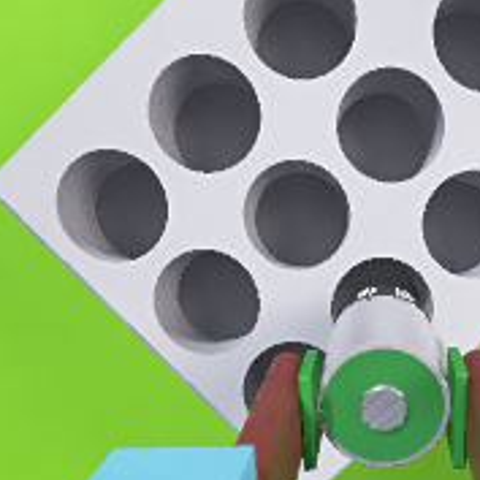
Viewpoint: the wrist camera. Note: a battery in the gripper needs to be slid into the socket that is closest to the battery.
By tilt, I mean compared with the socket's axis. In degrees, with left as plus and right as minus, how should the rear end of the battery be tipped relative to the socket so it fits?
-4°

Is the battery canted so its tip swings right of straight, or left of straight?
Right

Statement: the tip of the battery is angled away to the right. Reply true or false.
true

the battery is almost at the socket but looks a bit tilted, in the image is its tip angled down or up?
its tip is angled up.

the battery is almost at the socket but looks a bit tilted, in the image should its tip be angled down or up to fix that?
its tip should be angled down.

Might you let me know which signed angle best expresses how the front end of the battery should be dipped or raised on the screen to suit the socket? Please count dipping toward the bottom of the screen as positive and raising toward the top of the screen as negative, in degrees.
+9°

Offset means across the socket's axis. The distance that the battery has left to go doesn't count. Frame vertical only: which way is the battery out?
Toward the bottom
